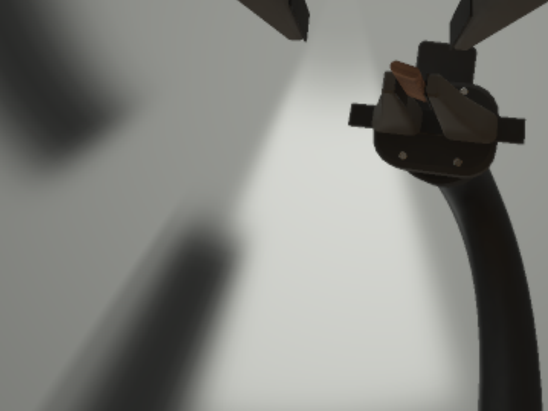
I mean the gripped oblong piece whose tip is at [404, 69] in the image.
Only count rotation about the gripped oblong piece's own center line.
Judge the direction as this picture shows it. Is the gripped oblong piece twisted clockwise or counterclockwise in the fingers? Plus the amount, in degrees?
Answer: Clockwise, 15 degrees

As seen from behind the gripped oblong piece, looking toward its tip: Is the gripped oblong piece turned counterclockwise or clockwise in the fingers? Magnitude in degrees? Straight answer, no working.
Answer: Counterclockwise, 15 degrees

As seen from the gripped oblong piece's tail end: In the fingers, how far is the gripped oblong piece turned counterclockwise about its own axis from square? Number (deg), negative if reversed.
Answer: 15

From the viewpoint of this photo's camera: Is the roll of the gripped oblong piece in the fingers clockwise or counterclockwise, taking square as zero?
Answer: Clockwise
